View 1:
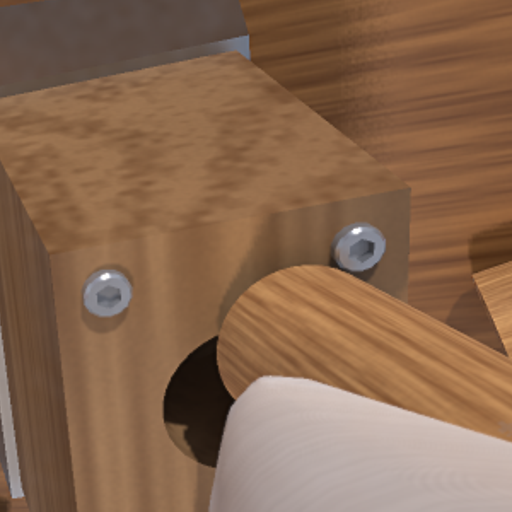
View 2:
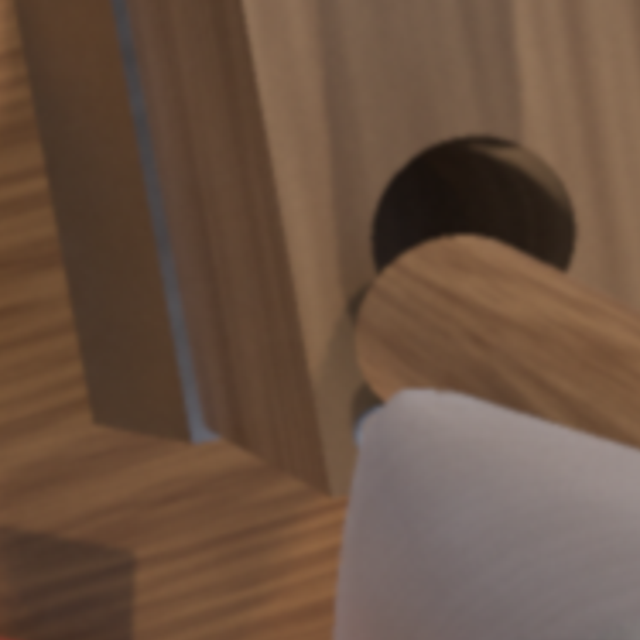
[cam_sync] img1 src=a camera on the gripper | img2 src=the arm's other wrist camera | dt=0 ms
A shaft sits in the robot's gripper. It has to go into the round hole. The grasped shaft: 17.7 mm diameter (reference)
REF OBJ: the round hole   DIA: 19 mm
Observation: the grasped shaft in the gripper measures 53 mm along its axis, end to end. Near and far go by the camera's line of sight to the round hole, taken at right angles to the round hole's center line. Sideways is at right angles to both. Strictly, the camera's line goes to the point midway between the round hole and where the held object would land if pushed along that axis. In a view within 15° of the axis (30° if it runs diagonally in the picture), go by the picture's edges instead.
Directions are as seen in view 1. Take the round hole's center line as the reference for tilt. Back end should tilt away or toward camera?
away
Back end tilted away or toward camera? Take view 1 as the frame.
toward
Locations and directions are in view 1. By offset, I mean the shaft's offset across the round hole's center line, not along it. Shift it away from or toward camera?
Away
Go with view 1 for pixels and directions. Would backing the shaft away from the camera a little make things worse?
No
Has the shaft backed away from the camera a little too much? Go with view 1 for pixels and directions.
No
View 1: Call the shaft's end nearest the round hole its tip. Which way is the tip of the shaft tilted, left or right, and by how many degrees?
Left, 7 degrees
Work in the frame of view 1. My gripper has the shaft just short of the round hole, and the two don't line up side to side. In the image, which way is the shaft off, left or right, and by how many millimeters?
Right, 7.8 mm
